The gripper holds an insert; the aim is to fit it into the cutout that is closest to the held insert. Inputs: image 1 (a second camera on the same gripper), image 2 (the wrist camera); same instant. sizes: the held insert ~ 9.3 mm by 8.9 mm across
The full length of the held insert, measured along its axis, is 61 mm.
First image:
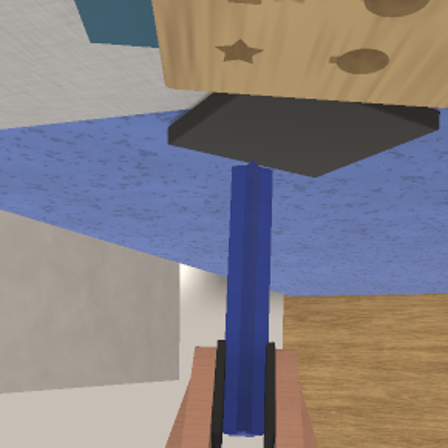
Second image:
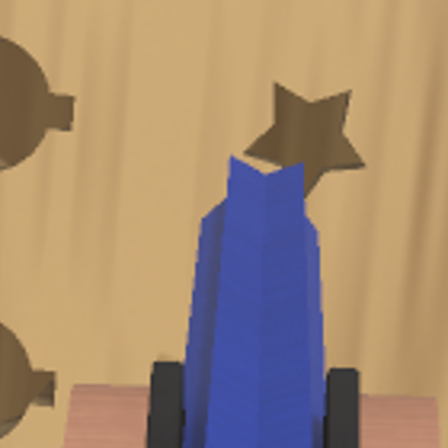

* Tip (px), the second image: (261, 205)
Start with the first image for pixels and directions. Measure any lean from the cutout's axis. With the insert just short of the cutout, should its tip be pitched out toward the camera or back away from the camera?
Out toward the camera
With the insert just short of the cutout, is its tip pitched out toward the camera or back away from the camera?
Back away from the camera
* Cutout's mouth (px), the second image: (306, 140)
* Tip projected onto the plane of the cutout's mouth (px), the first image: (254, 42)
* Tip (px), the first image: (252, 170)
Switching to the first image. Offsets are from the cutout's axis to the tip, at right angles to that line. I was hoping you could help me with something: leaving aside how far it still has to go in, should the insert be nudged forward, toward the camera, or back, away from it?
back
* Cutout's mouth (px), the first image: (239, 52)
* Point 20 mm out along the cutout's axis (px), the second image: (306, 144)
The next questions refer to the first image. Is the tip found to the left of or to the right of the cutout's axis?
Right
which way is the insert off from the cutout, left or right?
right
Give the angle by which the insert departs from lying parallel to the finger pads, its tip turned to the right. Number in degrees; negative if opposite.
0
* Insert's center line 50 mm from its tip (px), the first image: (244, 384)
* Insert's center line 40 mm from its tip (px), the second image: (255, 398)
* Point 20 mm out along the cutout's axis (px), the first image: (238, 140)
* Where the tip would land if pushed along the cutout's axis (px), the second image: (268, 190)
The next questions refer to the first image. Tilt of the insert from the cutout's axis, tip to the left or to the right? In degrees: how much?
Right, 1 degree
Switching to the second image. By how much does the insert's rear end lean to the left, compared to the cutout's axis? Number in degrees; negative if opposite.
0
